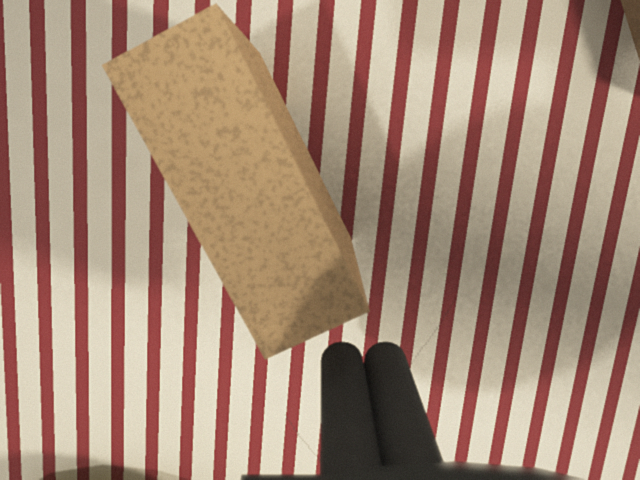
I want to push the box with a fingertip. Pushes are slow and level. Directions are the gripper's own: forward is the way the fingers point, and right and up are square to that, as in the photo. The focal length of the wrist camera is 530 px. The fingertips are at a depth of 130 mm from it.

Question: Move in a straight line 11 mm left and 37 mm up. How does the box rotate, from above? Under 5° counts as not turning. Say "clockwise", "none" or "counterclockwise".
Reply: counterclockwise
